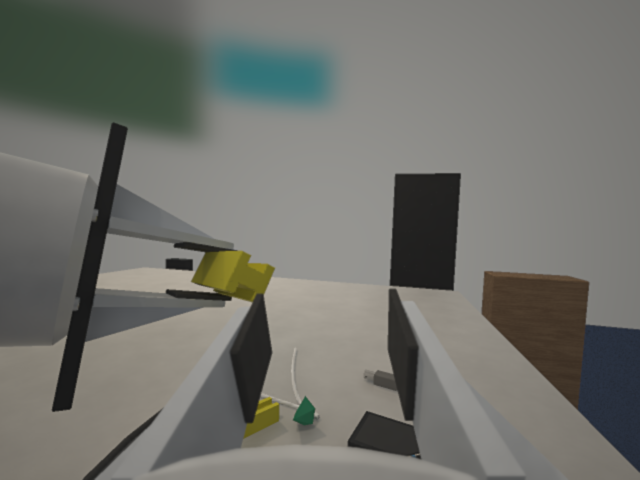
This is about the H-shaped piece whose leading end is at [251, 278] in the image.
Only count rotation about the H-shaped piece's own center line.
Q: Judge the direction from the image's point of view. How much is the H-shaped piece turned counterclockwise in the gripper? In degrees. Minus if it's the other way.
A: -17

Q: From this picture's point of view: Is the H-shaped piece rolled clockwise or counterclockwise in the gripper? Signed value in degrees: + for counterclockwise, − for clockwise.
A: -17

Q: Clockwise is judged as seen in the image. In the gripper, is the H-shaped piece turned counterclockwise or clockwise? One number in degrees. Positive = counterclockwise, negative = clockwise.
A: -17

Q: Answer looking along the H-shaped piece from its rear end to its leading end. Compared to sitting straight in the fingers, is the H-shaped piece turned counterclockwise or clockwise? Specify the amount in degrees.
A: Counterclockwise, 17 deg
